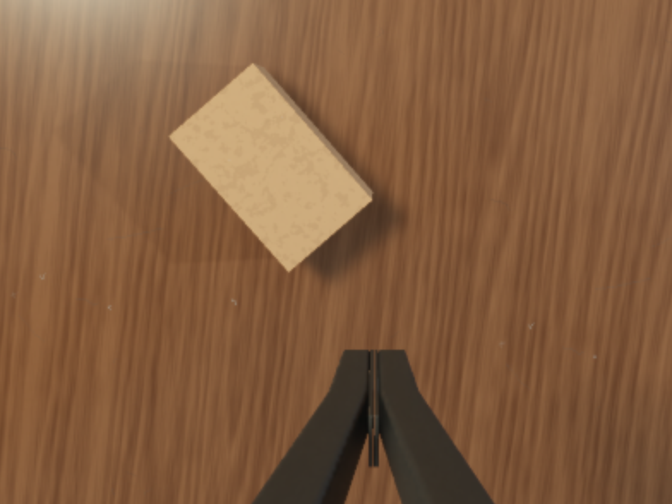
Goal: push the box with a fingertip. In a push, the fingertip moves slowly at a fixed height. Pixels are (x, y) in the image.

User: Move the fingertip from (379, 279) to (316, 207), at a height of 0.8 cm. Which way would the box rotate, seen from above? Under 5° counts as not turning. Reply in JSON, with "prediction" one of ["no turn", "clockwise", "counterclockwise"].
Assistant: {"prediction": "no turn"}
